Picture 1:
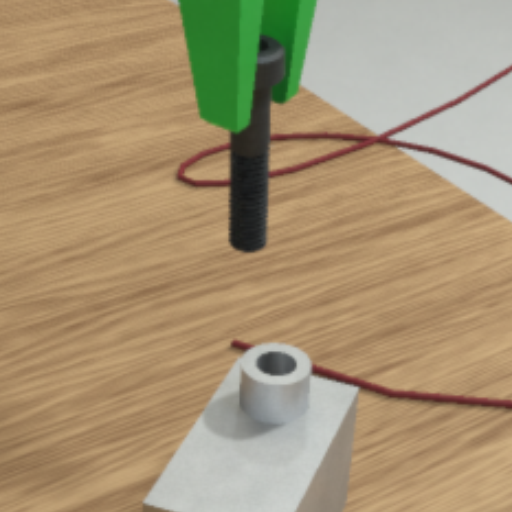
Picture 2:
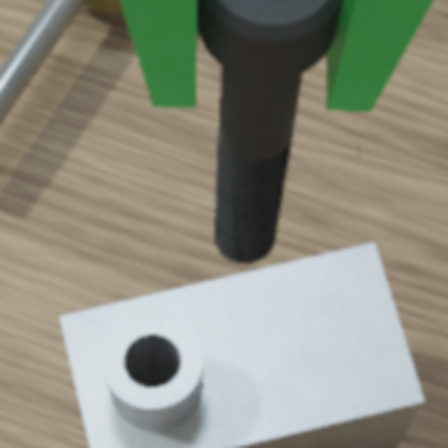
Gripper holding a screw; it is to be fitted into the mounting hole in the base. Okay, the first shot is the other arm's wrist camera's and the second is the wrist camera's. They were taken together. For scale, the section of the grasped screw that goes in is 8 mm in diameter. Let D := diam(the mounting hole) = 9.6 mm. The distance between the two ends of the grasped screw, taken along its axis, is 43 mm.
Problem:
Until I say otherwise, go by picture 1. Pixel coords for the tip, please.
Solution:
(247, 243)
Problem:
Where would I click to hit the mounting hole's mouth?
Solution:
(276, 363)
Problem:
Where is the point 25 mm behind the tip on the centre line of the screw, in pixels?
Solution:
(250, 132)
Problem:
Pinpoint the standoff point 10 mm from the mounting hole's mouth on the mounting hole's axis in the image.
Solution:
(278, 327)
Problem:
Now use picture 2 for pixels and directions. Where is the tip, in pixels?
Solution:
(244, 237)
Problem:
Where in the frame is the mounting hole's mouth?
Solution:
(152, 360)
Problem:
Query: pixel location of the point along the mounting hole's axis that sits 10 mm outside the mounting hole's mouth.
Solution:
(148, 334)
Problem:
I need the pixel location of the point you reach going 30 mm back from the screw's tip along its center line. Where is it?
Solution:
(261, 73)
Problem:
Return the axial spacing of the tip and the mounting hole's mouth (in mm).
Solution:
38.6 mm
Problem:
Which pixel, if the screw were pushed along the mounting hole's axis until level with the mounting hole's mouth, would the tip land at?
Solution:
(237, 361)
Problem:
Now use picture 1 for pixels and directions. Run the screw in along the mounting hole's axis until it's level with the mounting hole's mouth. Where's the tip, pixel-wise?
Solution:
(241, 392)
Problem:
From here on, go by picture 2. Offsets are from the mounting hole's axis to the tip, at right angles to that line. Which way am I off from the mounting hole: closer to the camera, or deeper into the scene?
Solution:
Closer to the camera.
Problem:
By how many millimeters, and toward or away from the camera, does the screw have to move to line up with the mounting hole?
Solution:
0.8 mm away from the camera.
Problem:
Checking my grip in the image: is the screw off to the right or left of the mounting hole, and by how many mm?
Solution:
Right, 13.9 mm
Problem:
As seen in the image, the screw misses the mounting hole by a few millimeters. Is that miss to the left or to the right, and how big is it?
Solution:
To the right, 13.9 mm
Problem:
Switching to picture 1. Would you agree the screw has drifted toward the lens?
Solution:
Yes
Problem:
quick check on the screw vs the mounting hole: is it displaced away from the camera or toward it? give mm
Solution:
toward the camera, 11.7 mm
